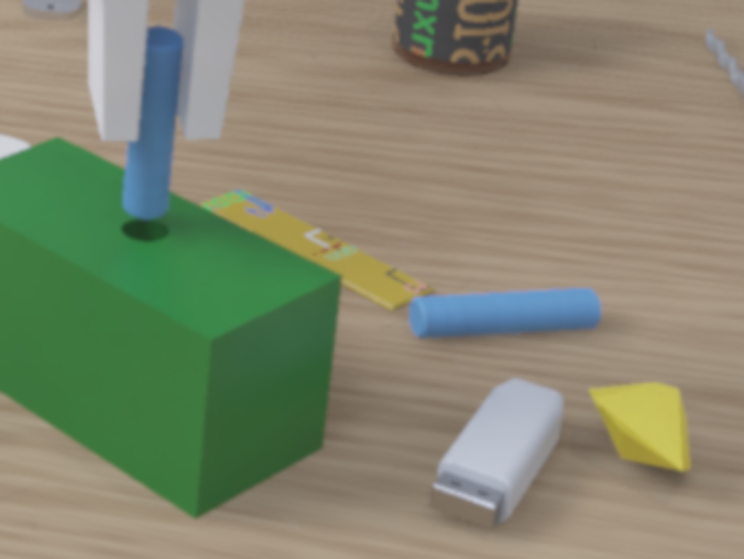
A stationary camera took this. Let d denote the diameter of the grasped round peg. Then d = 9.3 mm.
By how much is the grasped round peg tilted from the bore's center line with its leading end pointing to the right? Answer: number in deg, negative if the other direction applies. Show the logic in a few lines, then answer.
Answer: Leading end at (145, 207)
30 mm back along its center line: (155, 86)
If it were straight, that would be at (154, 75)
The difference has a component of 2.3 px to the right
At about 5.06 px/mm, that's 2.3 / 5.06 = 0.5 mm
Its back end leans asin(0.5 / 30) = 1° that way, so its leading end points to the left
Final answer: -1
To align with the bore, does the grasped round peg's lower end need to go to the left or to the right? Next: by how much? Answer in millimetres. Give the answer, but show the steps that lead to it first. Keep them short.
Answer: Leading end at (145, 207), bore at (145, 230)
Gap along the axis ≈ 4.6 mm
Pushed straight in, it lands at (143, 226)
Its miss has a component of 1.3 px to the left
Scale that way ≈ 4.87 px/mm
Offset = 1.3 / 4.87 = 0.3 mm
Final answer: 0.3 mm right
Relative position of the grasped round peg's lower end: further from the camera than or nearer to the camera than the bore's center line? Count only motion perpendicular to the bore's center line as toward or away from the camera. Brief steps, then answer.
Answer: Leading end at (145, 207), bore at (145, 230)
Gap along the axis ≈ 4.6 mm
Pushed straight in, it lands at (143, 226)
Its miss has a component of 3.3 px further from the camera
Scale that way ≈ 2.28 px/mm
Offset = 3.3 / 2.28 = 1.4 mm
Final answer: further
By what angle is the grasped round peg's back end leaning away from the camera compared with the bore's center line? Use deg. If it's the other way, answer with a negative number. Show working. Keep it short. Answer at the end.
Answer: Leading end at (145, 207)
30 mm back along its center line: (155, 86)
If it were straight, that would be at (154, 75)
The difference has a component of 9.1 px nearer to the camera
At about 2.02 px/mm, that's 9.1 / 2.02 = 4.5 mm
Its back end leans asin(4.5 / 30) = 9° that way, so its leading end points further from the camera
Final answer: -9
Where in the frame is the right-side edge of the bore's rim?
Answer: (169, 232)
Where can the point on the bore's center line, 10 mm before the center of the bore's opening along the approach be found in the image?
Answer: (147, 187)
